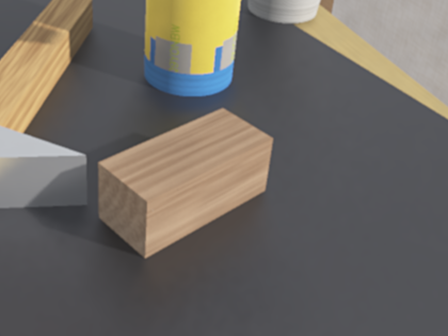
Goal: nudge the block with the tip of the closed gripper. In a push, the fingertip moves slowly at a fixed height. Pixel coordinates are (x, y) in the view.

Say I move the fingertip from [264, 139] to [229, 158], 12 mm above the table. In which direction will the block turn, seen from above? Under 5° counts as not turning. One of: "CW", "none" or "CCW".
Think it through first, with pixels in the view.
In the view, it goes mostly left.
The center of mass is at [187, 177]. Projected to the push's height, it's at [186, 182].
The push's line passes through the center of mass.
Pushing left, through the center of mass, slides it with almost no turn.
Answer: none
